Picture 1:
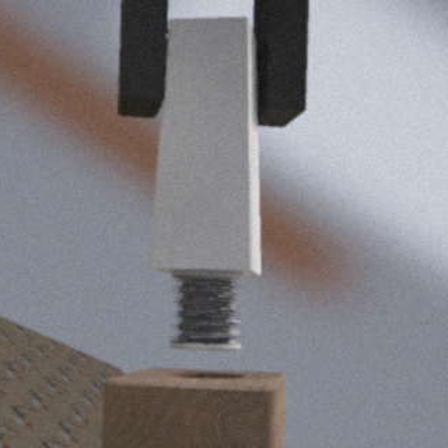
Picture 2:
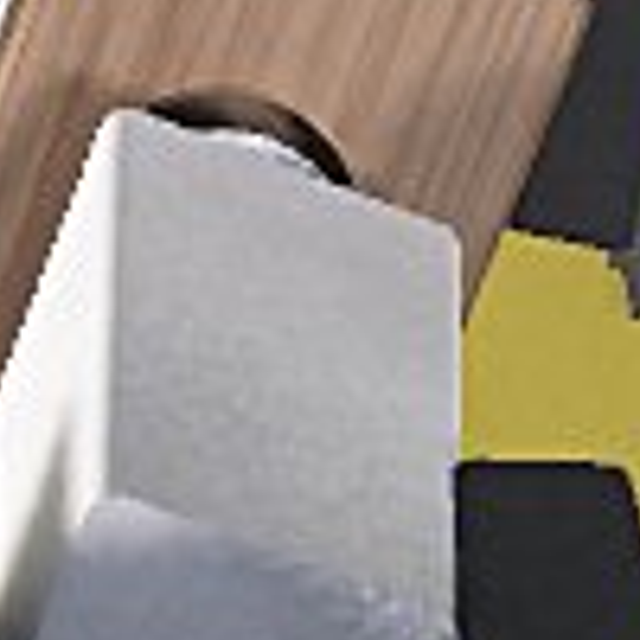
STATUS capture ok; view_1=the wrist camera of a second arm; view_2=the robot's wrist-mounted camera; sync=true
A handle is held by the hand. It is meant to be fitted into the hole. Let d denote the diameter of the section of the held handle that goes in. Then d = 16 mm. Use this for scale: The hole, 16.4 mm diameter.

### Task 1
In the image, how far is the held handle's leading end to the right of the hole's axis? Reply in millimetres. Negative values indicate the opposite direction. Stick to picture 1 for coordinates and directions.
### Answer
0.0

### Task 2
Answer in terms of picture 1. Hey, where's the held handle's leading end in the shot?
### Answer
(204, 348)

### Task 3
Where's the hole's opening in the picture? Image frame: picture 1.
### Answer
(203, 375)

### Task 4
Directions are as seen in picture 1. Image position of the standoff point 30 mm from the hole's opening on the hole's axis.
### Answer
(208, 233)

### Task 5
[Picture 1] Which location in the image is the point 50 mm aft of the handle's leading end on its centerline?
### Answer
(211, 112)

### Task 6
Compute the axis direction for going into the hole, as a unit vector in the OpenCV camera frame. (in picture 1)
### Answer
[-0.03, 1.00, -0.01]

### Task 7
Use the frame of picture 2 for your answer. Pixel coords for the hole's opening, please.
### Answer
(225, 225)

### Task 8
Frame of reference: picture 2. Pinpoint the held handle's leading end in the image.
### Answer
(224, 252)

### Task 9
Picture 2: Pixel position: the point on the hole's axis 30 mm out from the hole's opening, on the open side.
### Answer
(220, 388)

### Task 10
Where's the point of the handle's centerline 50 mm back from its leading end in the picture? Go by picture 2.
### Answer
(215, 572)

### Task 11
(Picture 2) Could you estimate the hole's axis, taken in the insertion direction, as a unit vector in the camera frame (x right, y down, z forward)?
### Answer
[0.02, -0.15, 0.99]

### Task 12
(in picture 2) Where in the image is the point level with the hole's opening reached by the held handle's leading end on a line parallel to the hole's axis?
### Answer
(225, 225)

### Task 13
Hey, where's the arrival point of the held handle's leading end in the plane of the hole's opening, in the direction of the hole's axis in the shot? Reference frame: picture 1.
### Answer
(203, 375)
